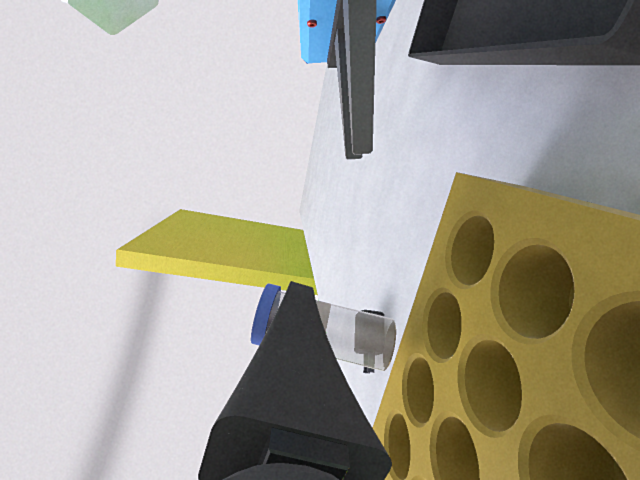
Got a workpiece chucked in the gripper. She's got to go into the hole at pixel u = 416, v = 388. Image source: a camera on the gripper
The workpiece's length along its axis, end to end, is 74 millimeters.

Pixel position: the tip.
(389, 344)
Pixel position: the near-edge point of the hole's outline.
(431, 392)
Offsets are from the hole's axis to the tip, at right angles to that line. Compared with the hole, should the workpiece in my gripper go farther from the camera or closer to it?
It should go closer to the camera.
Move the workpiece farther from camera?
No
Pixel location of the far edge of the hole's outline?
(403, 385)
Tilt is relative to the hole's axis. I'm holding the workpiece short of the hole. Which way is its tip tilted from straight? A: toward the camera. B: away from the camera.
A
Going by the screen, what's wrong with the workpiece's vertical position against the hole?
It's high
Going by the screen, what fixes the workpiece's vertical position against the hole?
Bring it lower
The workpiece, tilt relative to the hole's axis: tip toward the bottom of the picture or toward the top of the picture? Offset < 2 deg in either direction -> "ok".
Down
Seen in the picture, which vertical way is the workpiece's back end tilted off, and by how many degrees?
Up, 7°
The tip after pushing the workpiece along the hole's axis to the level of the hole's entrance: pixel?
(409, 347)
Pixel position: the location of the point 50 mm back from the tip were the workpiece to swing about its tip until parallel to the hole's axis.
(301, 333)
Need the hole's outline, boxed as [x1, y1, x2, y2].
[403, 356, 431, 422]
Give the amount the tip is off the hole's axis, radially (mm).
22 mm
